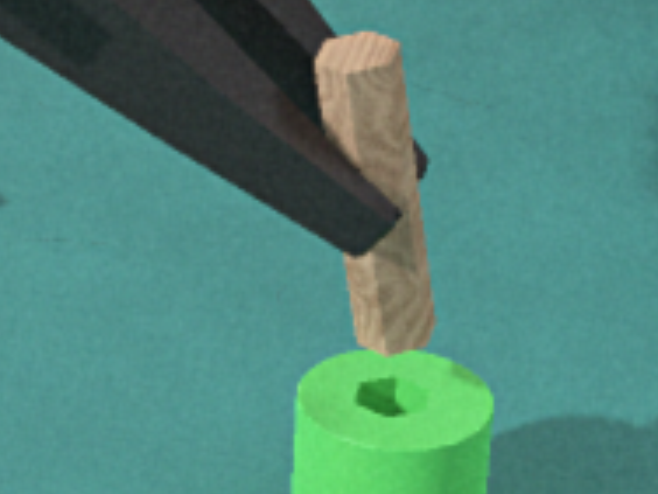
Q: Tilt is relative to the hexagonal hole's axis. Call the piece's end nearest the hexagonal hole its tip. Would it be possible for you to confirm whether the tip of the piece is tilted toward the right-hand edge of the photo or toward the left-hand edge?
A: It is tilted toward the right-hand edge.

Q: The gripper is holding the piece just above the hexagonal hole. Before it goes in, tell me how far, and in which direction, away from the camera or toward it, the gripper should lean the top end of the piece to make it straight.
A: 5 degrees, away from the camera
